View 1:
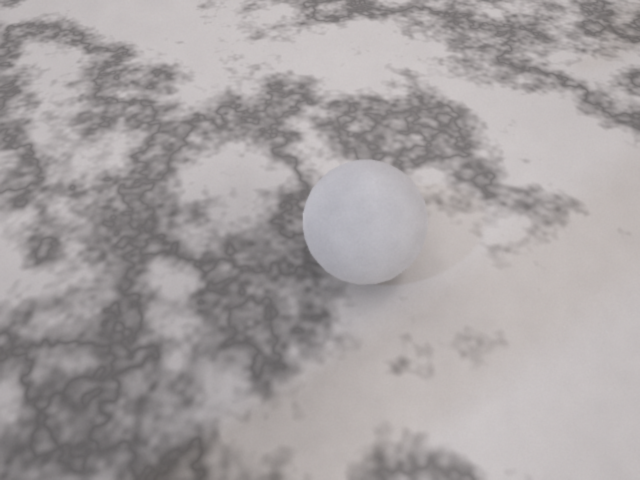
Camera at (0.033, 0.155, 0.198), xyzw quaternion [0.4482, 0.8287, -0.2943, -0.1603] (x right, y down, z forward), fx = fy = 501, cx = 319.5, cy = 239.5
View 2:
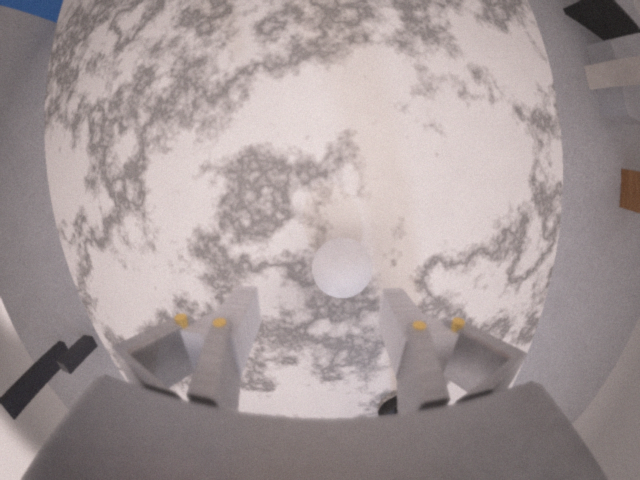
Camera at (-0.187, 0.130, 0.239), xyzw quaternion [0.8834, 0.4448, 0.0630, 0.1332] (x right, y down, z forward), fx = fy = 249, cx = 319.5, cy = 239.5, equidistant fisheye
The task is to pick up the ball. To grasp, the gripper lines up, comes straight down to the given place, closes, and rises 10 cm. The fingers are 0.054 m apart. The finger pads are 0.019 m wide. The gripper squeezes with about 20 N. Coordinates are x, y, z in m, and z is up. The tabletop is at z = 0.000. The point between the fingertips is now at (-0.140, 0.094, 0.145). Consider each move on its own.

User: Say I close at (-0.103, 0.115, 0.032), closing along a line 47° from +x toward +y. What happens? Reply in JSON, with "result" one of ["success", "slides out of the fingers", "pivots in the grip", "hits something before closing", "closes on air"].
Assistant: {"result": "hits something before closing"}

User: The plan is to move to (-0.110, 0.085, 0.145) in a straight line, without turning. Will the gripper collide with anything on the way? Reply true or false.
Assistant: false
